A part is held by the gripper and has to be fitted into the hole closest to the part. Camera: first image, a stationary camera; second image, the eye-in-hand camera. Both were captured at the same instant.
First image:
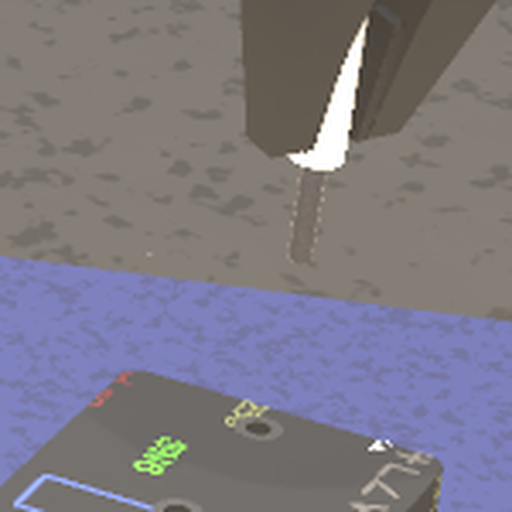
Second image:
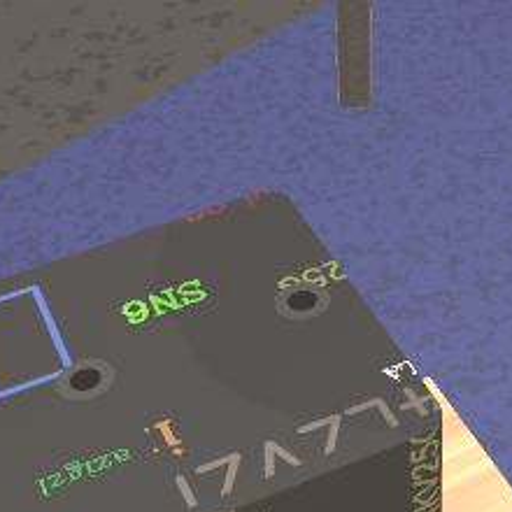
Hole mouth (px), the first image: [258, 428]
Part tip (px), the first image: [299, 260]
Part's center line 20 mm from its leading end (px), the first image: [317, 146]
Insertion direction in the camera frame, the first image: [-0.08, 0.87, 0.48]
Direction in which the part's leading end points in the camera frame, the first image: [-0.12, 0.88, 0.45]
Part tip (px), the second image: [354, 103]
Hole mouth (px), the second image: [302, 300]
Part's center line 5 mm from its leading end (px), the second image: [353, 62]
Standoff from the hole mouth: 26.0 mm
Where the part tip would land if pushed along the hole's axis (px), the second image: [367, 276]
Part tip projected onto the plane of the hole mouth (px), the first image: [282, 402]

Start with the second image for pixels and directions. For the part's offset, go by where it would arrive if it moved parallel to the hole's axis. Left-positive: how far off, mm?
-9.4 mm

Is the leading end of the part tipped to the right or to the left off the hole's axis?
Left

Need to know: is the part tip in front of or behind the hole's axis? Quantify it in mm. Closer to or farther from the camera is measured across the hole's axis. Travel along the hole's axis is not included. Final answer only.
Behind, 3.7 mm

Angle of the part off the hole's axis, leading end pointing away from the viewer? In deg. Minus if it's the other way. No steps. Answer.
0.4

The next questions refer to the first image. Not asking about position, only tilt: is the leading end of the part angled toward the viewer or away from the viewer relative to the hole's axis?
Toward

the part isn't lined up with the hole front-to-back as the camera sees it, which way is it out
back, away from the camera

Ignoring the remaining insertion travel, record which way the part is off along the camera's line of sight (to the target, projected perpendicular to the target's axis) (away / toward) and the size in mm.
Away, 9.6 mm
